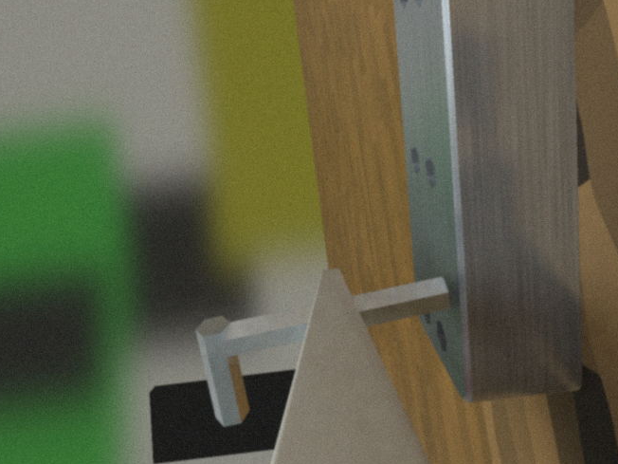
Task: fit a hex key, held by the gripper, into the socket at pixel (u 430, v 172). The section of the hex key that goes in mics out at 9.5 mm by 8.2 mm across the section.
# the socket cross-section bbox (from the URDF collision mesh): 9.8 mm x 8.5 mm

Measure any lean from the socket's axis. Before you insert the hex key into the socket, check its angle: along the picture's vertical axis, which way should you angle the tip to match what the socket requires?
Down
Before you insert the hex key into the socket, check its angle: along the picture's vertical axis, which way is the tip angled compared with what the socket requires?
Up
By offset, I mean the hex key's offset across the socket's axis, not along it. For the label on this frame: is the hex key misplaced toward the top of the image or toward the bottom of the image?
Bottom
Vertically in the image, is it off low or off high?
Low
